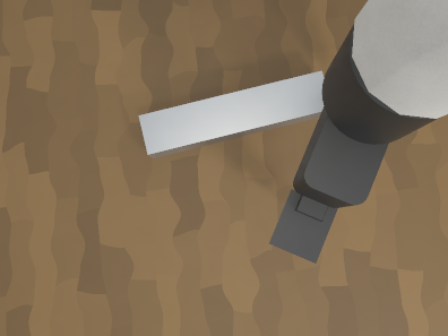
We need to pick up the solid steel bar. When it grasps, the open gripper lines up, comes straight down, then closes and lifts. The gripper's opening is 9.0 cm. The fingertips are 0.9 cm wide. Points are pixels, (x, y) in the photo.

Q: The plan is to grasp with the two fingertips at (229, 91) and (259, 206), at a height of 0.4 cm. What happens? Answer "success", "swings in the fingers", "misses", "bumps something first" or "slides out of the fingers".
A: success
